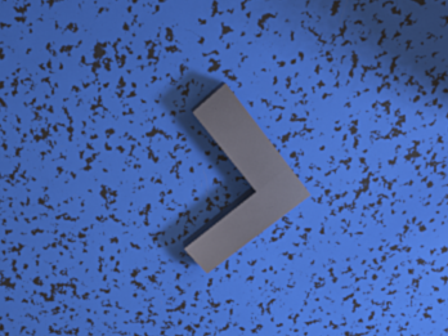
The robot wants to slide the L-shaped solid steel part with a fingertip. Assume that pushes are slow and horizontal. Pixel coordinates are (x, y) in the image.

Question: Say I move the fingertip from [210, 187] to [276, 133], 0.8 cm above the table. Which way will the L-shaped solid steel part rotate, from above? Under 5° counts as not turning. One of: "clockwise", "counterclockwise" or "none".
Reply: clockwise

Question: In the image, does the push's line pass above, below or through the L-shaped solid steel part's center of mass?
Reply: Above it

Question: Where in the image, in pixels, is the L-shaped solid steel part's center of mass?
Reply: [242, 185]
